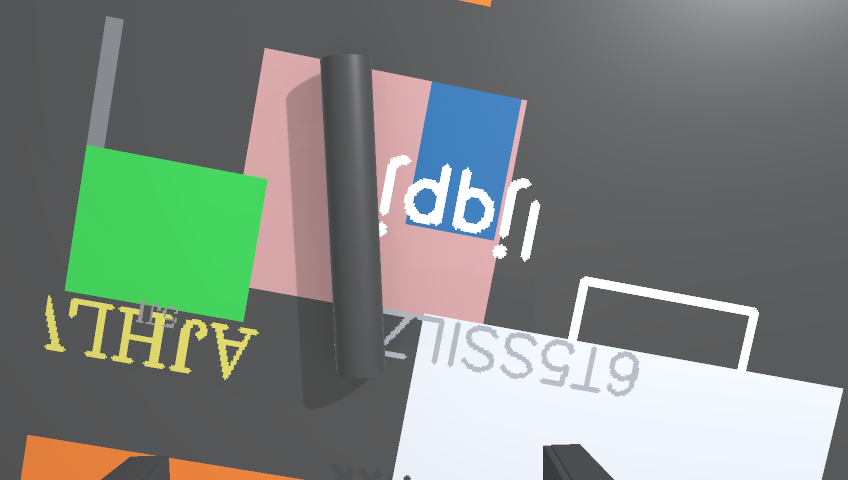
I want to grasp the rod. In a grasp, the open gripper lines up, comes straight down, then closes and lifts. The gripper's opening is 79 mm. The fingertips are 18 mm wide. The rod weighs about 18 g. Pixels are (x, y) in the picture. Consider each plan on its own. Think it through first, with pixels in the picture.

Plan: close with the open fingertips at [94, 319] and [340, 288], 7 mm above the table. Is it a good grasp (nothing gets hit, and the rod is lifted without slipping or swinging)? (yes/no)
Way in: a finger hits the rod at [353, 262].
Answer: no

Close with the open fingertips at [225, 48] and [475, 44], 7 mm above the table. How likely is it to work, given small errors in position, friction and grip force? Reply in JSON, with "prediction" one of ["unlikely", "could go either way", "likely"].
Way in: clear.
The fingers overlap it by 9 mm from their tips.
Width at the pads: 15 mm
Once gripped, the pads press on it head-on.
Weight: about 18 g
Center of mass: [353, 218], 49 mm horizontally from the middle of where it's gripped
The pads can hold that.
Answer: {"prediction": "likely"}

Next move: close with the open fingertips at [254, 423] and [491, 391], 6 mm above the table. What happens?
Way in: clear.
Between the pads: nothing. They close 4 mm to the side of it.
Answer: The fingers miss it, and close on air.

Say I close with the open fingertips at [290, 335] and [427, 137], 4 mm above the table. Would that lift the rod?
Way in: clear.
The fingers overlap it by 12 mm from their tips.
Width at the pads: 48 mm
Once gripped, the pads press on it head-on.
Weight: about 18 g
Center of mass: [353, 218], 8 mm horizontally from the middle of where it's gripped
The pads can hold that.
Answer: Yes.

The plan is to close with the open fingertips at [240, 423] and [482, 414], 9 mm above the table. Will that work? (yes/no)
Way in: clear.
Between the pads: nothing. They close 7 mm to the side of it.
Answer: no
